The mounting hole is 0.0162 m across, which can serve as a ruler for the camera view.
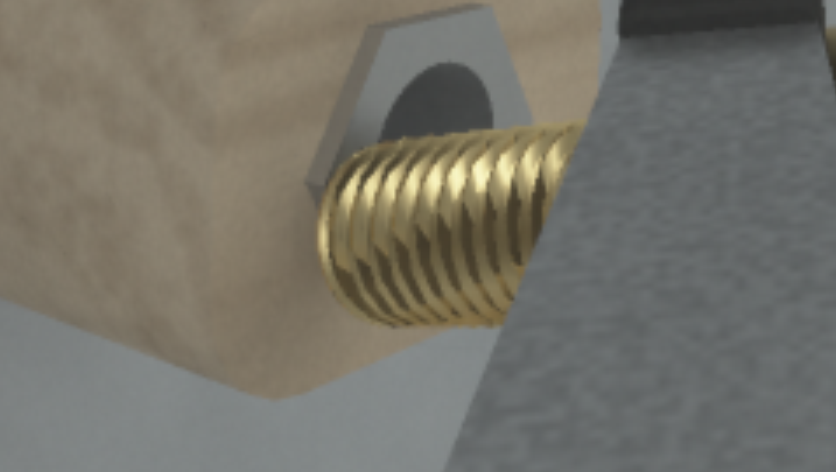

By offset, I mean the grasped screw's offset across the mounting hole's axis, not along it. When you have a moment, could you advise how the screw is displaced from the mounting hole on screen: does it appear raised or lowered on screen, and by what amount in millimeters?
Lowered, 8.1 mm

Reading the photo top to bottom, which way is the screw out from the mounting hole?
Toward the bottom

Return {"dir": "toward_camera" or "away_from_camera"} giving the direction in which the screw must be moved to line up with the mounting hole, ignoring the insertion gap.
{"dir": "away_from_camera"}

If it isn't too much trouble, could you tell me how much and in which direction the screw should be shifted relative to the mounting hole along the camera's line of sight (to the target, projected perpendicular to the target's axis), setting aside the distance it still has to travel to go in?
6.4 mm away from the camera

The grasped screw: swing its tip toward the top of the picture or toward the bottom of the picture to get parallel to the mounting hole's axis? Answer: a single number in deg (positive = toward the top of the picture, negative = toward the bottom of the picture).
13

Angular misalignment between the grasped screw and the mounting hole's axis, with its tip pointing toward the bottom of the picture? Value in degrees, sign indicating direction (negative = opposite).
13

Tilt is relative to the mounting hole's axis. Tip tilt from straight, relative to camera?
11° away from the camera.

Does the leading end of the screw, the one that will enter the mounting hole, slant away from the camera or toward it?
away

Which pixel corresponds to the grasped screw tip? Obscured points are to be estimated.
[384, 234]

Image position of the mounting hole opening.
[436, 151]

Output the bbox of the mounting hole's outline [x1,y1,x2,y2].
[374, 62, 493, 239]

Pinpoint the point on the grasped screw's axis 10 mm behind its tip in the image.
[465, 229]

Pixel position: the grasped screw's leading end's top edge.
[397, 150]

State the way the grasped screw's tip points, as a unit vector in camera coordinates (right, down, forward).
[-0.76, 0.16, 0.62]

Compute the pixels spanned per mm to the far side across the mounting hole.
7.0

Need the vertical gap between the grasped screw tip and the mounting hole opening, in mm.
2.3

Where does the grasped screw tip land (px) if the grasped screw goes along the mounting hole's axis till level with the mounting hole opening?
[364, 228]
